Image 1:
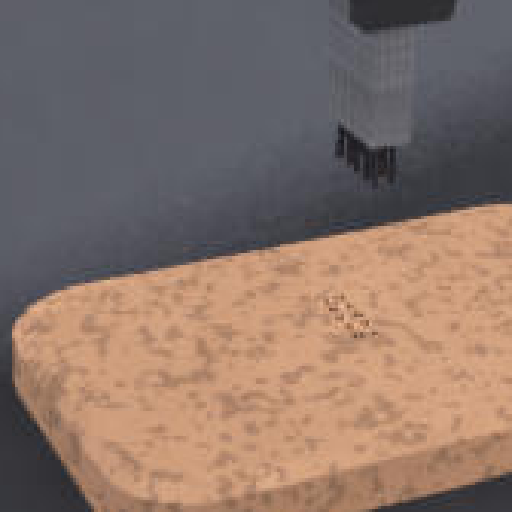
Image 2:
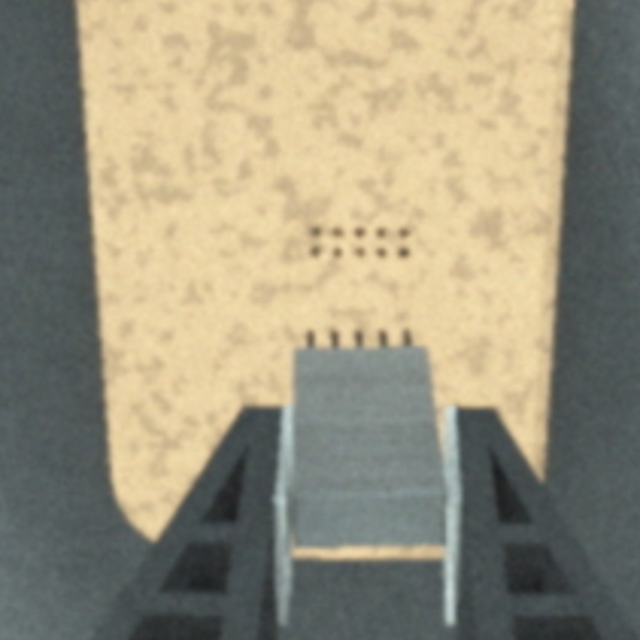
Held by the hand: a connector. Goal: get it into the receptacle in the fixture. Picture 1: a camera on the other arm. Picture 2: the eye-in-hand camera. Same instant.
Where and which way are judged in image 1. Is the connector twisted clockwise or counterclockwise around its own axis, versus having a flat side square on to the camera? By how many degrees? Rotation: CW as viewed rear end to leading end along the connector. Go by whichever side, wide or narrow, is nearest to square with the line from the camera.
Counterclockwise, 28°
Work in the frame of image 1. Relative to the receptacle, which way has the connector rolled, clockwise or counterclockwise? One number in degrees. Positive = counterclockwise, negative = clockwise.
0
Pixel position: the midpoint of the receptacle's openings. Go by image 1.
(349, 315)
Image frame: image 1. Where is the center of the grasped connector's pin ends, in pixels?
(365, 169)
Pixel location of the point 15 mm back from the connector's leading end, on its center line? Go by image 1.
(369, 67)
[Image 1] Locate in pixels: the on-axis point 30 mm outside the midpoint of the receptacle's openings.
(360, 122)
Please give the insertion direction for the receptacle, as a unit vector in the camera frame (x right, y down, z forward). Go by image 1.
[-0.06, 0.90, 0.44]
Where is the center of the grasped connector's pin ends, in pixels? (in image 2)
(358, 343)
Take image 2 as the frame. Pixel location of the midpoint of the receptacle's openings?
(359, 243)
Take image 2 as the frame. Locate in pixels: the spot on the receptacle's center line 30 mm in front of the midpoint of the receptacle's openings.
(357, 366)
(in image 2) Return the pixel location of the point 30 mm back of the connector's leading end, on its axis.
(368, 497)
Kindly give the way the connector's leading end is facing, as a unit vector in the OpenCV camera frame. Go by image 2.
[-0.07, -0.48, 0.87]
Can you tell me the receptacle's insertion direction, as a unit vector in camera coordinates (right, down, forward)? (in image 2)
[-0.03, -0.48, 0.88]
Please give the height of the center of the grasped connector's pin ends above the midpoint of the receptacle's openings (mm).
23 mm
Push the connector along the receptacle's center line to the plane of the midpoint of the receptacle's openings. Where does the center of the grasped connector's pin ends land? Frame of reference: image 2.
(360, 252)
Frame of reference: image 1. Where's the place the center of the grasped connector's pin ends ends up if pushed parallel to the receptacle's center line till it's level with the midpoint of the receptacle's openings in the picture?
(357, 314)
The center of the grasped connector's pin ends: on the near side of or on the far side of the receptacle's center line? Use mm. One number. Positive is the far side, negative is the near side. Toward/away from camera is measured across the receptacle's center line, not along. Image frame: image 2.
1
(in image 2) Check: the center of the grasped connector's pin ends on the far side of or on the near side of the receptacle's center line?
Far side
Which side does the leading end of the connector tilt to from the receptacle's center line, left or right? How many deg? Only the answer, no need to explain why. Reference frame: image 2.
Left, 2°
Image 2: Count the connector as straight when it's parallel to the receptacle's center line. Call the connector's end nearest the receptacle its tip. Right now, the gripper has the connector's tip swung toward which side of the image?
Left
